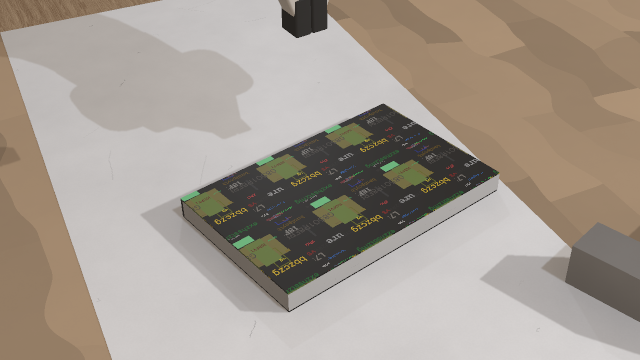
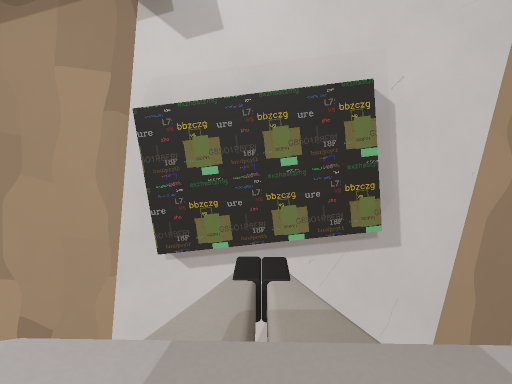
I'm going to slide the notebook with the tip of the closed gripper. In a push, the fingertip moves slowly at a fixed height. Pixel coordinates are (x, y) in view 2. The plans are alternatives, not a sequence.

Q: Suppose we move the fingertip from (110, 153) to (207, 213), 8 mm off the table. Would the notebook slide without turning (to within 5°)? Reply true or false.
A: false

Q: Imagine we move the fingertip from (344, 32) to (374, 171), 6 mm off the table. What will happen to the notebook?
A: It slides, and turns clockwise by about 30° (seen from above).

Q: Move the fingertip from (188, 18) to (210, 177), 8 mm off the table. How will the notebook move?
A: It slides, and turns counterclockwise by about 25° (seen from above).

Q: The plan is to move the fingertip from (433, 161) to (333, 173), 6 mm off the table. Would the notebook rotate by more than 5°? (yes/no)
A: no

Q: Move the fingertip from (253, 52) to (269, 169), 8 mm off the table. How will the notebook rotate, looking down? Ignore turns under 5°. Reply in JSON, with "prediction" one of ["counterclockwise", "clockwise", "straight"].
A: {"prediction": "clockwise"}

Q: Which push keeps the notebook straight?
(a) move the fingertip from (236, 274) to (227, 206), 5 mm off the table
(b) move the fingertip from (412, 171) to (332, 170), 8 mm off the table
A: (b)

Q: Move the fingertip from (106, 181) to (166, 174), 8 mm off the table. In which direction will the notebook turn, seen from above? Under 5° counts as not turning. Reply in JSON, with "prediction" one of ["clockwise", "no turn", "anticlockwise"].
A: {"prediction": "no turn"}

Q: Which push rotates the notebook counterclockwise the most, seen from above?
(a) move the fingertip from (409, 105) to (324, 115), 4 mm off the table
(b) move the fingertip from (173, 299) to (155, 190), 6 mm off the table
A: (a)
